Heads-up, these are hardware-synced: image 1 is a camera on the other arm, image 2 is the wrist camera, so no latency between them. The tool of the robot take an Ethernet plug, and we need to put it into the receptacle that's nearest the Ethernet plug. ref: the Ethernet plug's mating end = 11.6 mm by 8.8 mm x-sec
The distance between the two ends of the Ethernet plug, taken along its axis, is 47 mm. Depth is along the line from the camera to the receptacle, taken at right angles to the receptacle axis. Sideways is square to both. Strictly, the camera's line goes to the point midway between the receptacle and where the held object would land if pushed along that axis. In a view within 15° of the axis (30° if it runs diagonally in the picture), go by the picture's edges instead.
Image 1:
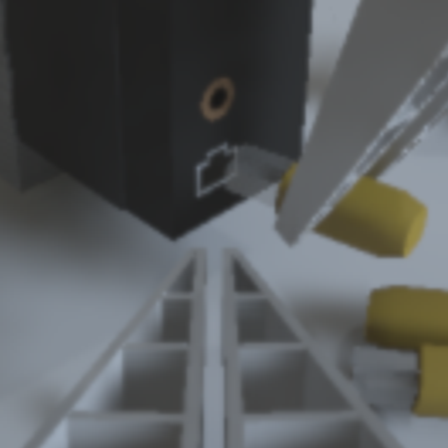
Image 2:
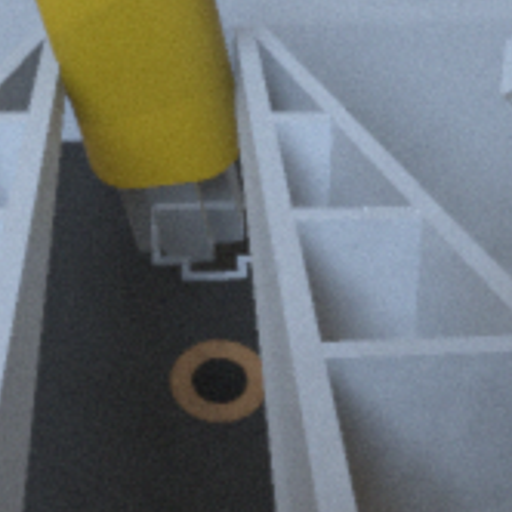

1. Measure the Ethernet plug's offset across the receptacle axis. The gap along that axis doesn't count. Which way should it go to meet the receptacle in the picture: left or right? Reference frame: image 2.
Right

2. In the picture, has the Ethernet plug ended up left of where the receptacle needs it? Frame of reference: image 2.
Yes

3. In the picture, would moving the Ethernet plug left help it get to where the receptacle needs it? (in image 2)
No

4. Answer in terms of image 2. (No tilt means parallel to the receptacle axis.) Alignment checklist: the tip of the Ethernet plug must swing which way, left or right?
left

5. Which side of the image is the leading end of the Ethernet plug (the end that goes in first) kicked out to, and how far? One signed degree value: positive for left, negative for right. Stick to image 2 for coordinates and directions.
-11°

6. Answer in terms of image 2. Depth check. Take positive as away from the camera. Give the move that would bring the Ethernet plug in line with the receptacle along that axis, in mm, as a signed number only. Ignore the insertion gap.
+3

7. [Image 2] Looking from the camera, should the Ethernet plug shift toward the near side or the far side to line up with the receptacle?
Far side
